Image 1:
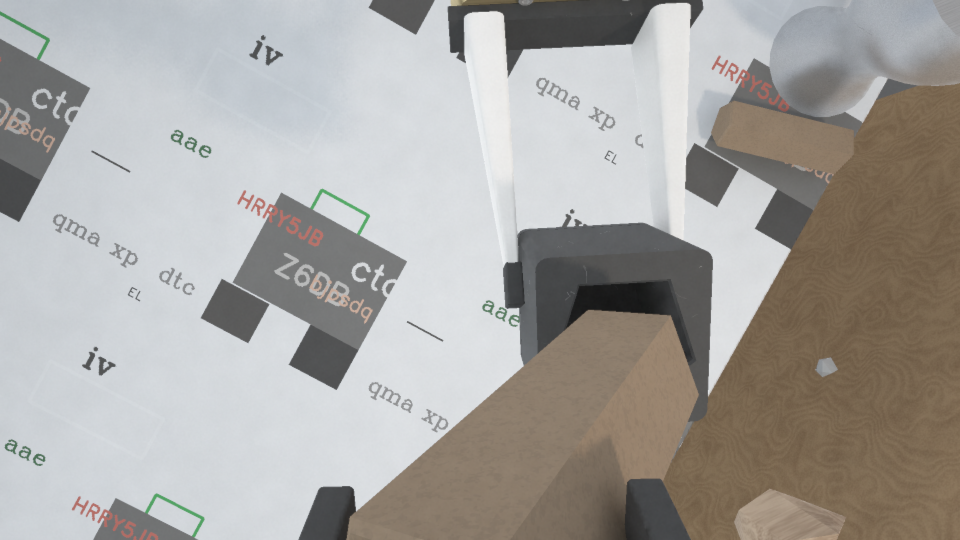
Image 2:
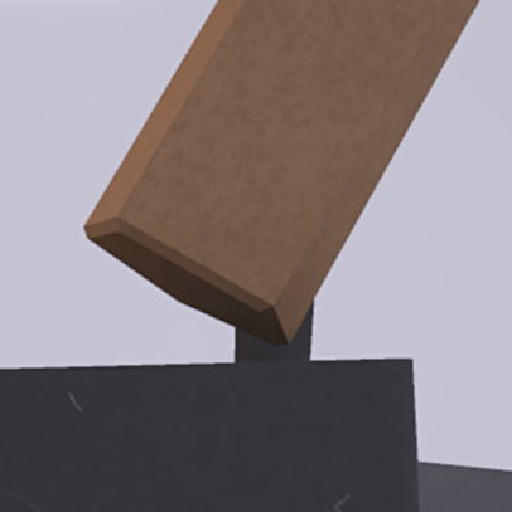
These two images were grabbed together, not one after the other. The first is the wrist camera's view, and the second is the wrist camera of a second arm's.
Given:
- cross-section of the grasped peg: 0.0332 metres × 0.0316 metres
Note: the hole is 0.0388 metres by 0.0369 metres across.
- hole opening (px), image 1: (624, 342)
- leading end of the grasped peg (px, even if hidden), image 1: (630, 364)
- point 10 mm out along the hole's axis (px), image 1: (634, 355)
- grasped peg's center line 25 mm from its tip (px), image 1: (600, 405)
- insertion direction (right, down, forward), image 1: [-0.04, -0.22, 0.98]
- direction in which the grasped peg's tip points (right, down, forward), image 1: [0.48, -0.23, 0.85]
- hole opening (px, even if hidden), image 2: (175, 372)
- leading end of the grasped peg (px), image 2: (183, 287)
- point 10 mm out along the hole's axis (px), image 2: (173, 295)
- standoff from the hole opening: 11.3 mm
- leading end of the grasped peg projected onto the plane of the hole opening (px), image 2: (186, 372)
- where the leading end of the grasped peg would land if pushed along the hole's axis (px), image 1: (619, 348)
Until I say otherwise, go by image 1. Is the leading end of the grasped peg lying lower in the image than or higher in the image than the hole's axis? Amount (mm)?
1.8 mm lower
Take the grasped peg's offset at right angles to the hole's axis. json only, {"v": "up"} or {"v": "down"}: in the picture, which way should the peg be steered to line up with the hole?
{"v": "up"}
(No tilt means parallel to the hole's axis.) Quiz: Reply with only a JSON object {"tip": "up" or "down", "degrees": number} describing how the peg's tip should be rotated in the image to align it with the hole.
{"tip": "down", "degrees": 2}
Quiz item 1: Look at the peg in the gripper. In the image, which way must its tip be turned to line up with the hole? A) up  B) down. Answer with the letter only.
B
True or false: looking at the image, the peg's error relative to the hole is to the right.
False
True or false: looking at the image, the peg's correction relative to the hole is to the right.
True
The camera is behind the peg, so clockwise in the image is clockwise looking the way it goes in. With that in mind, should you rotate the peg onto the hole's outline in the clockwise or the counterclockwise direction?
Rotate it in the clockwise direction.
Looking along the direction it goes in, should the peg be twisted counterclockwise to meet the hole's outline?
No.
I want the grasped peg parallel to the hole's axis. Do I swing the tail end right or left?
right
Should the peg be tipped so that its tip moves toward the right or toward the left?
Its tip should move toward the left.
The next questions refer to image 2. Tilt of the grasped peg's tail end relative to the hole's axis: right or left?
right
